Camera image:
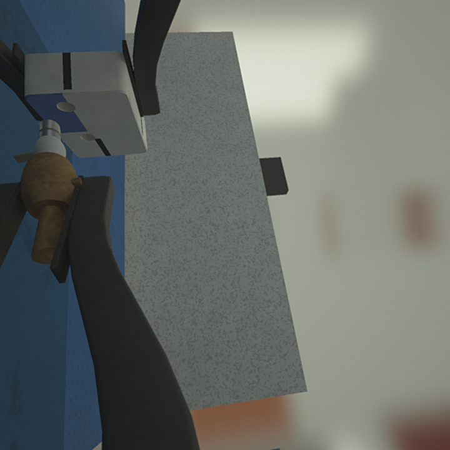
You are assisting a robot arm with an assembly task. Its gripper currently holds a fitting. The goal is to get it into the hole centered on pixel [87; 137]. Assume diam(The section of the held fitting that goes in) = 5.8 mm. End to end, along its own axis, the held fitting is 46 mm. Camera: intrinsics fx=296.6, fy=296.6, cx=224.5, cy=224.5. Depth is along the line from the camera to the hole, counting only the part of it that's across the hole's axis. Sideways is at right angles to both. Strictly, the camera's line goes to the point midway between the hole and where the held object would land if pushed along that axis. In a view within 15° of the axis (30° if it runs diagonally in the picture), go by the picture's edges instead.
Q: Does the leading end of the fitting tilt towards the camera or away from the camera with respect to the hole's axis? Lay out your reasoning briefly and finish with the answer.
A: If it were straight, the fitting would be seen about 61° from end-on
It's seen about 41° from end-on
Its rear end leans 61 - 41 = 20° towards the camera, so its leading end points away from the camera
Answer: Away

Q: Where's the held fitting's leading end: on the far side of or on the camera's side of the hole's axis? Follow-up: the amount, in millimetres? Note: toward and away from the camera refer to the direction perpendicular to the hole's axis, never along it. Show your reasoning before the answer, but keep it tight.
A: Leading end at (49, 126), hole at (87, 137)
Gap along the axis ≈ 13.9 mm
Pushed straight in, it lands at (48, 87)
Its miss has a component of 44.7 px towards the camera
Scale that way ≈ 1.44 px/mm
Offset = 44.7 / 1.44 = 31.0 mm
Answer: Camera's side, 31.0 mm

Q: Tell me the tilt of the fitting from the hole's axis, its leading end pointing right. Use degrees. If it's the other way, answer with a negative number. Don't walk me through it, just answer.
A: -1

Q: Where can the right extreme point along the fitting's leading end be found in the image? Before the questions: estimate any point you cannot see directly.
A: (60, 127)

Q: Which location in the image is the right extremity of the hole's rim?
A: (95, 138)

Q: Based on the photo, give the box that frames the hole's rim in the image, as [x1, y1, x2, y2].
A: [80, 133, 95, 140]

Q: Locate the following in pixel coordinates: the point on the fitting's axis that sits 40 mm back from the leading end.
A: (52, 236)

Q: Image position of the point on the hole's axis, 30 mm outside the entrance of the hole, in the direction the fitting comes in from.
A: (91, 204)

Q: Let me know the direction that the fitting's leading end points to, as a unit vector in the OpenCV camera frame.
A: [-0.29, -0.84, 0.46]

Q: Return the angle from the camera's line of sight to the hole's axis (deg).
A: 62°

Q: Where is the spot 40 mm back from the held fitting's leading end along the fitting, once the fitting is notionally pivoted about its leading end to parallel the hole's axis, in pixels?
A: (52, 253)
